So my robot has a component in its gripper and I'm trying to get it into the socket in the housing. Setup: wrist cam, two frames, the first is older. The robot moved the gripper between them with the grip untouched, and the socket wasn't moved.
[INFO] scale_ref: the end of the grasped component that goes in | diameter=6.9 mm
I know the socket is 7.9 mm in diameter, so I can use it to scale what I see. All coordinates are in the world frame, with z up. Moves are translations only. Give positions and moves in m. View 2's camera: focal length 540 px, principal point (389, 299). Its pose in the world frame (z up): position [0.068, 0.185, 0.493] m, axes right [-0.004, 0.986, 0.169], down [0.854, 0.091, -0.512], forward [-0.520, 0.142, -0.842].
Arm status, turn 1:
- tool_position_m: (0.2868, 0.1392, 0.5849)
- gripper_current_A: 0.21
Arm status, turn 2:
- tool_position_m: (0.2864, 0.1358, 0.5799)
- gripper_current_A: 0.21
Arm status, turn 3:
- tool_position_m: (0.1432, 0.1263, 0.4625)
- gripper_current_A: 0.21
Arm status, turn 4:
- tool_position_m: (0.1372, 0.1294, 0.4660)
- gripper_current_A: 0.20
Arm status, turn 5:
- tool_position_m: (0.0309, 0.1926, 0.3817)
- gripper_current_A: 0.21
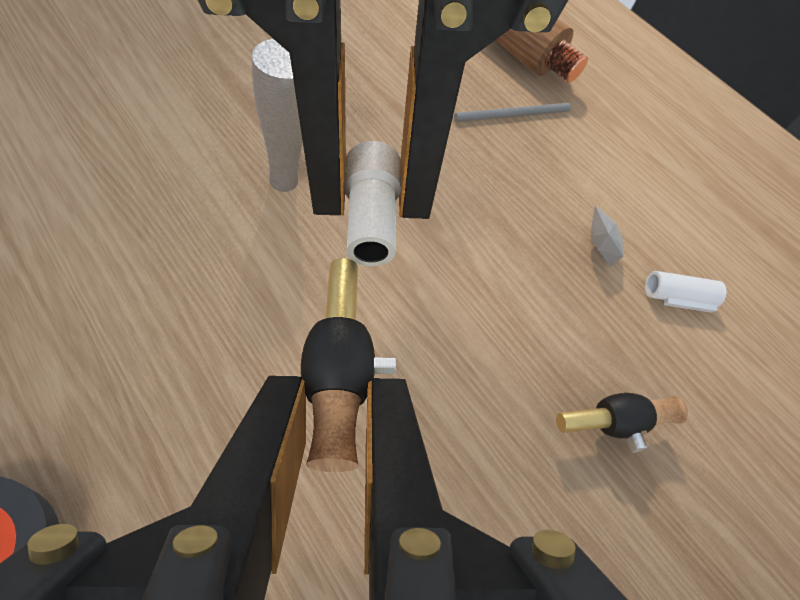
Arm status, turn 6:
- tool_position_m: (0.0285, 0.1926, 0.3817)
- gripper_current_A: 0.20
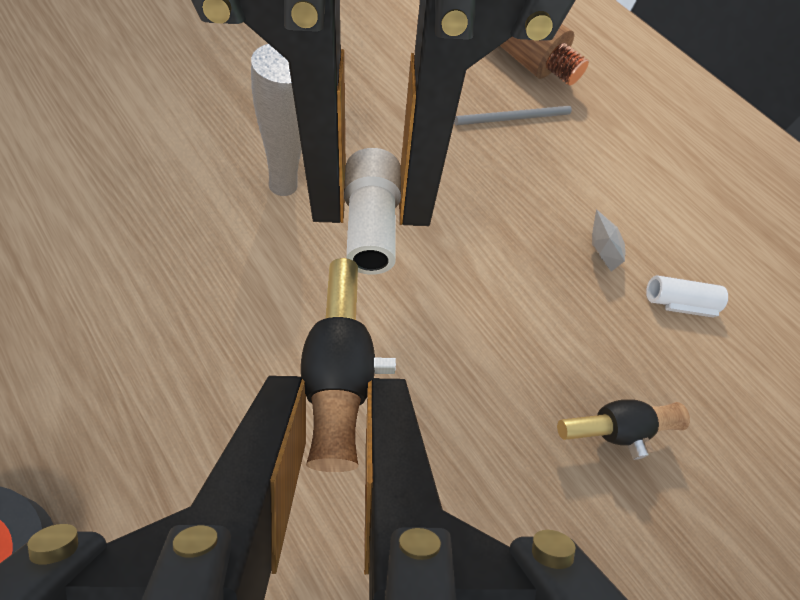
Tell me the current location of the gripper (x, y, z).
(0.0285, 0.1926, 0.3817)
